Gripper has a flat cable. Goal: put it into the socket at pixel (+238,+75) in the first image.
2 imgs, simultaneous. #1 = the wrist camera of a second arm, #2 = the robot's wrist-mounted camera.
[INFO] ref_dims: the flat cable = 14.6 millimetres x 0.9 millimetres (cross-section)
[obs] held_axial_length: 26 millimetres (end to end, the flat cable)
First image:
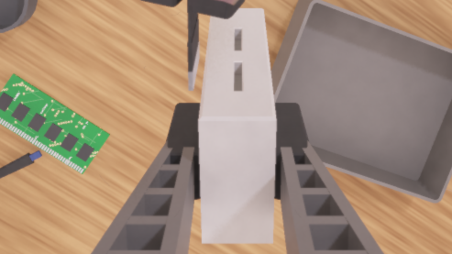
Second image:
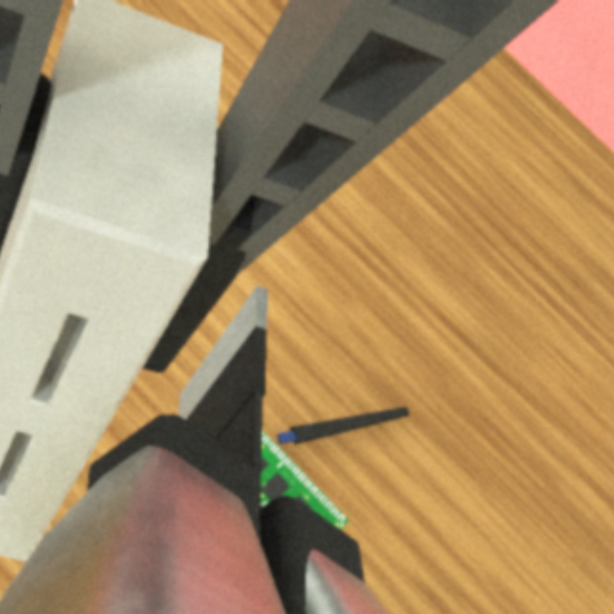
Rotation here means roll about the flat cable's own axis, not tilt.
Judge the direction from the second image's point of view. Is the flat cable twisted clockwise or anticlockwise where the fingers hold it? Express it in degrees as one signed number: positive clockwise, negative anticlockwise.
-21
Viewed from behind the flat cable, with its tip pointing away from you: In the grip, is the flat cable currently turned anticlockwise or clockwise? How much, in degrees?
21° anticlockwise
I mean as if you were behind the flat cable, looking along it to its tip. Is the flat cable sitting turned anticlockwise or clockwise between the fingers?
Anticlockwise
